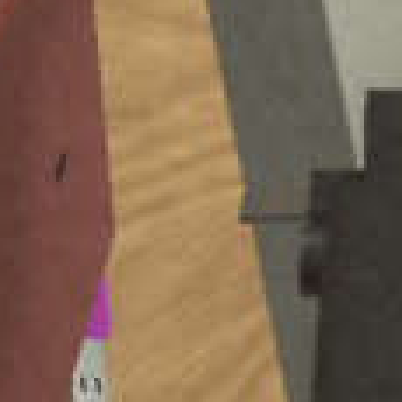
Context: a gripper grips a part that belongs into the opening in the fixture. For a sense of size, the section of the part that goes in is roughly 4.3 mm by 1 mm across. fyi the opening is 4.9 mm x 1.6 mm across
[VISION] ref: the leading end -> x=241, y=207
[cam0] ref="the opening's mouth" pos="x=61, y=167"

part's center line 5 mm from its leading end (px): x=291, y=204
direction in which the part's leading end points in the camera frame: [-0.99, 0.08, 0.10]
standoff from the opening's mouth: 18.0 mm
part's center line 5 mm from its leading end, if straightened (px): x=292, y=208
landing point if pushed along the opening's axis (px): x=58, y=205
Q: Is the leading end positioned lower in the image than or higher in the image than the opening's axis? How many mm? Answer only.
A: 3.6 mm lower
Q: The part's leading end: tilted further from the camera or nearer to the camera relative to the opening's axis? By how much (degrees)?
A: 5° further
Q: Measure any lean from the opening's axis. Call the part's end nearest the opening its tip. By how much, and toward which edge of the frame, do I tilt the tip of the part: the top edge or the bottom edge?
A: 5° toward the top edge
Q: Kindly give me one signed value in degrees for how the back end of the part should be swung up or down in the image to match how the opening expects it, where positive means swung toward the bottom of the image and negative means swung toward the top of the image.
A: +5°
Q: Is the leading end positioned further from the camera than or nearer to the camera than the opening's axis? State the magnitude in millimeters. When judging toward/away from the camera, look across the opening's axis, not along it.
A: 0.7 mm nearer
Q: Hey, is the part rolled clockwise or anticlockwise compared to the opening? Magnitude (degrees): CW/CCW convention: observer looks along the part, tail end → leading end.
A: Unclear from this view: somewhere between 18° clockwise and 20° anticlockwise. I'd look again from closer, or from another side.
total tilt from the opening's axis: 7°
